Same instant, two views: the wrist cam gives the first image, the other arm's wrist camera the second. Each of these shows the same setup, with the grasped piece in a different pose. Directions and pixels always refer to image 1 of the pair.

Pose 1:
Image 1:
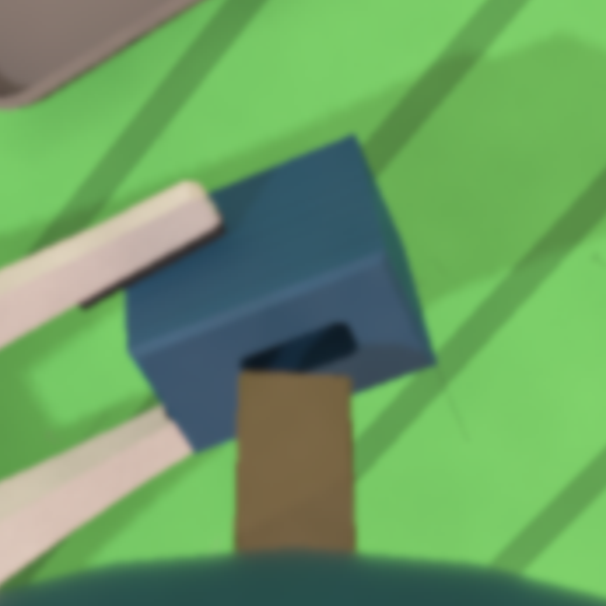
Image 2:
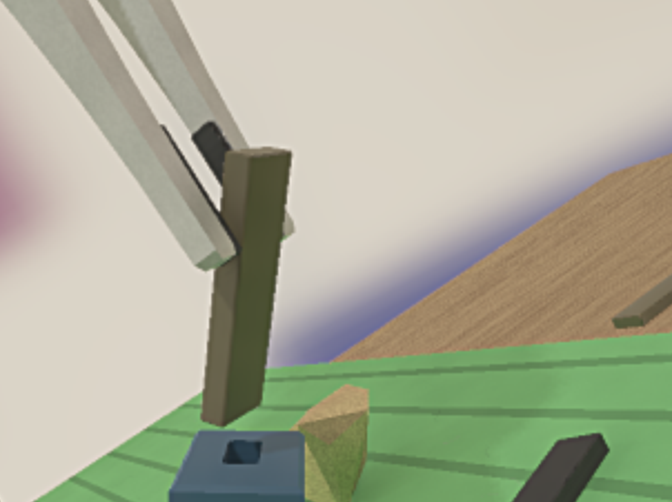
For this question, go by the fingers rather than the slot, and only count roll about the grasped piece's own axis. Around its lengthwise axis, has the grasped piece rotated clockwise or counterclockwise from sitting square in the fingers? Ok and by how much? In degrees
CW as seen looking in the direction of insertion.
clockwise, 3°
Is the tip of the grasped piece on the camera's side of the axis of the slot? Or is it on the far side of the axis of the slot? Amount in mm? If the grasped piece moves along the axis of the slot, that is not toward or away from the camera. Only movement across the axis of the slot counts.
camera's side, 2 mm
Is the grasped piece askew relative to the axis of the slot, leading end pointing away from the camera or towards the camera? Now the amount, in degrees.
towards, 9°
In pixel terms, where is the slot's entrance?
(298, 356)
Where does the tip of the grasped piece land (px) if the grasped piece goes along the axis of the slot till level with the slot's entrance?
(288, 347)
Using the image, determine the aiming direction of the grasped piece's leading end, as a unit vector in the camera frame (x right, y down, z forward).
[0.01, -0.77, 0.63]

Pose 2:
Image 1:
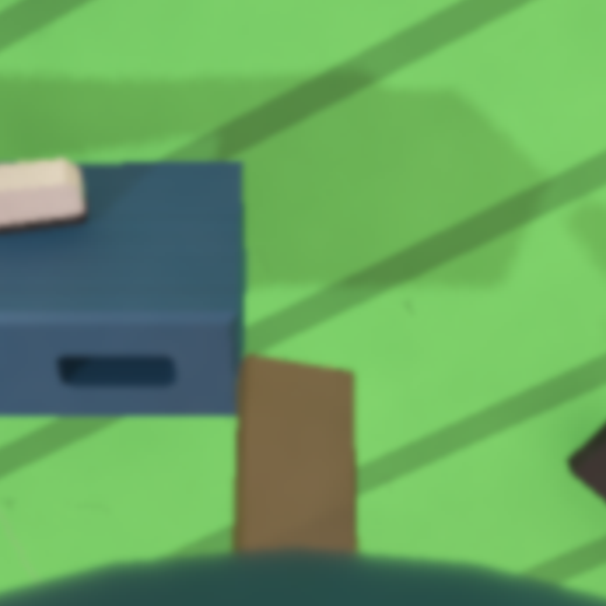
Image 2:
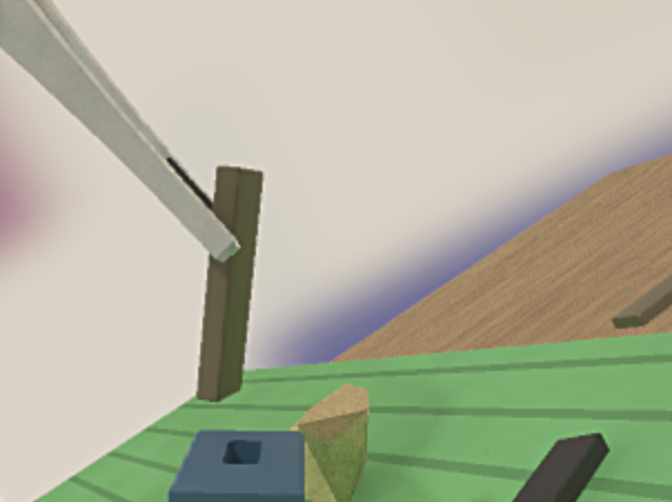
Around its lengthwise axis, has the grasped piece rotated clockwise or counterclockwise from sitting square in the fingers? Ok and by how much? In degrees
clockwise, 16°
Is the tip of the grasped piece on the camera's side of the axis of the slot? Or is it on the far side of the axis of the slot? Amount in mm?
camera's side, 9 mm
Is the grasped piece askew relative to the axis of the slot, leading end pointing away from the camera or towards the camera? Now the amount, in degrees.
towards, 6°
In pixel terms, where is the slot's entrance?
(117, 371)
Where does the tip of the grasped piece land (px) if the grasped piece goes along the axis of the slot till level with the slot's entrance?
(296, 339)
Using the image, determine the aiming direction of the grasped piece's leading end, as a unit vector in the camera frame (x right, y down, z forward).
[0.01, -0.83, 0.55]

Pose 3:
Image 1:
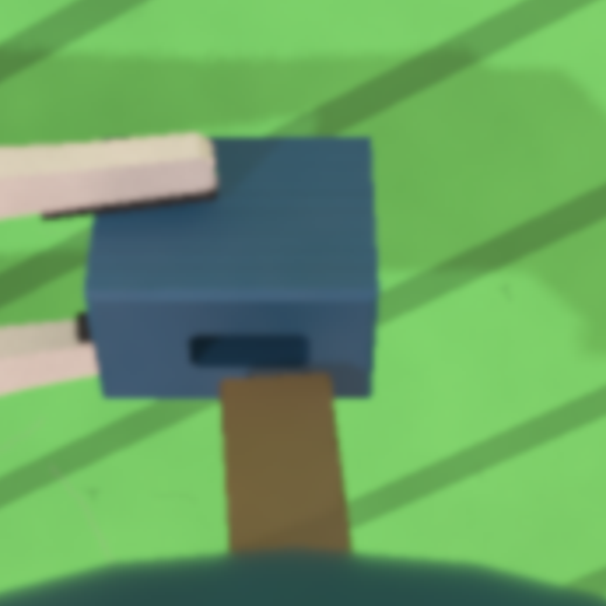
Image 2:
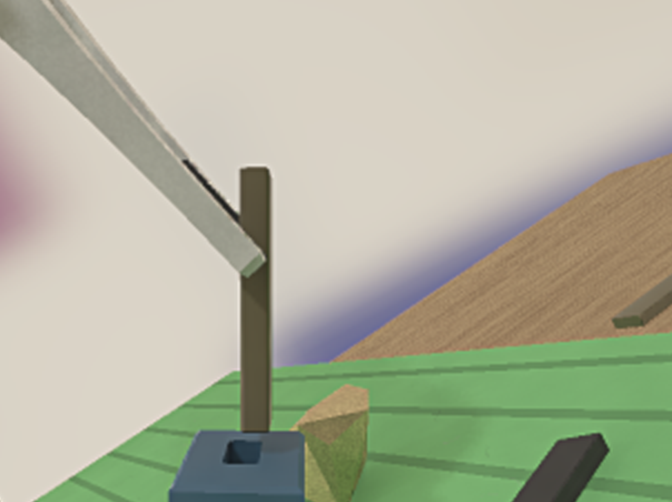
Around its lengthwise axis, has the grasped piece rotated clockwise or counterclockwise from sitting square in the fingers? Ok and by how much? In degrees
0°
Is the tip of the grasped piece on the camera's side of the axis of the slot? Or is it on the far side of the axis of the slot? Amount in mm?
far side, 2 mm
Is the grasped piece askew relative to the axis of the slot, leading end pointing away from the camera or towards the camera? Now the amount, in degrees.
away, 1°
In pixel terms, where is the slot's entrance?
(249, 351)
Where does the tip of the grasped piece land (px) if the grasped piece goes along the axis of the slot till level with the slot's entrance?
(275, 363)
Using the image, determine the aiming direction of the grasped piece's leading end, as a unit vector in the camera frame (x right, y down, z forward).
[-0.07, -0.76, 0.64]

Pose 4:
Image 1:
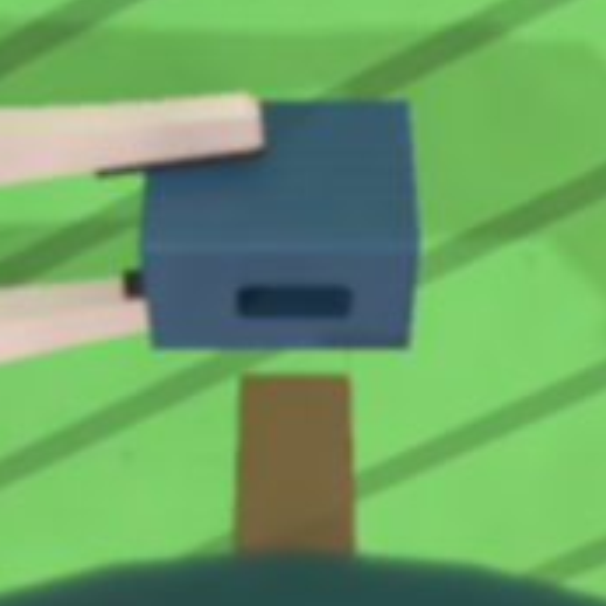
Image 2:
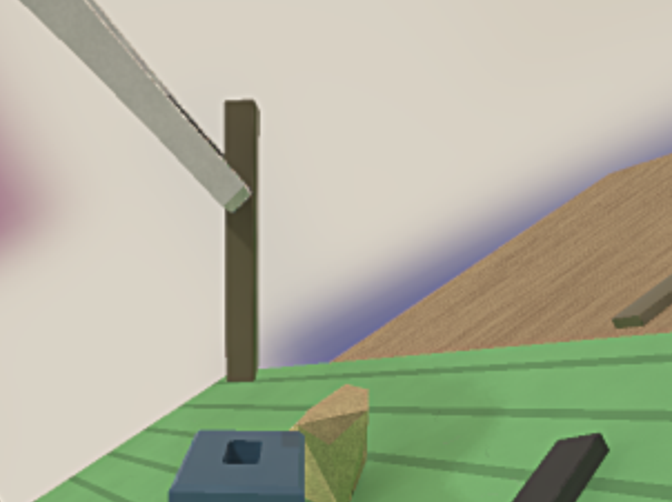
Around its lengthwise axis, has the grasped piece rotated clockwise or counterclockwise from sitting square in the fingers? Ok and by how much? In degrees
0°
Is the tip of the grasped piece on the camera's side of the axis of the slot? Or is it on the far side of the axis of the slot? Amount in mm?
0 mm
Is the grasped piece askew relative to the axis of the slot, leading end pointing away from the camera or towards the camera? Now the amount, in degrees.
0°
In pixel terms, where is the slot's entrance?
(294, 302)
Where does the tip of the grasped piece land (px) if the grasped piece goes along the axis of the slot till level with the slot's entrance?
(294, 302)
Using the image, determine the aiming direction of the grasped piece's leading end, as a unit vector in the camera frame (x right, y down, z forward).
[0.01, -0.77, 0.63]

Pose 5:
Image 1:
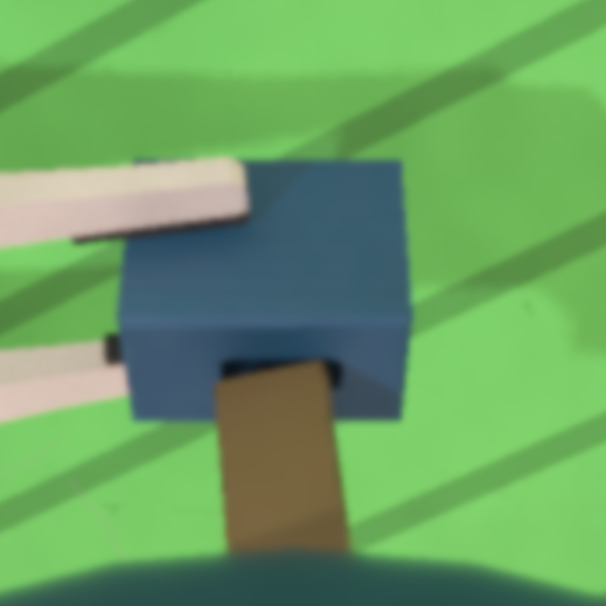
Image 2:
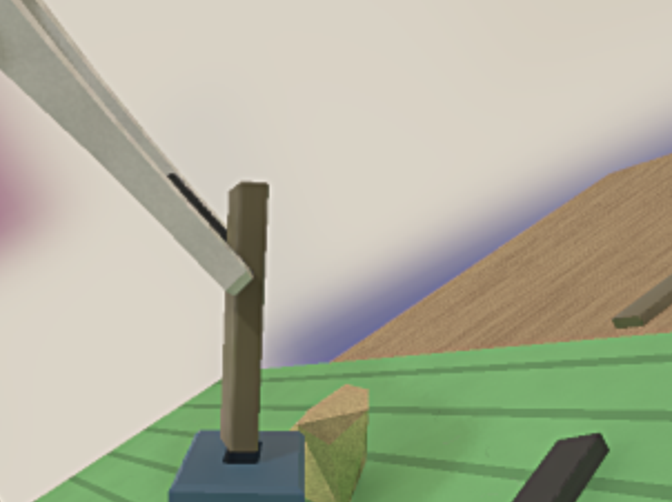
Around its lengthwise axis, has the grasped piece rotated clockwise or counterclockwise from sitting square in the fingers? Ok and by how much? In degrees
counterclockwise, 12°
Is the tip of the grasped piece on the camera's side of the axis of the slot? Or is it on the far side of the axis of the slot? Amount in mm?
camera's side, 1 mm
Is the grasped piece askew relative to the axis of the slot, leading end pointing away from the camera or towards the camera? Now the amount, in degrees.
towards, 2°
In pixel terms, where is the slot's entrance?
(281, 375)
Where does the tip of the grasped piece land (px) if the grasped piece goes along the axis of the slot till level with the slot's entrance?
(271, 371)
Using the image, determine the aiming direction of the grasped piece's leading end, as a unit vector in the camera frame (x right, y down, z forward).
[-0.09, -0.79, 0.61]
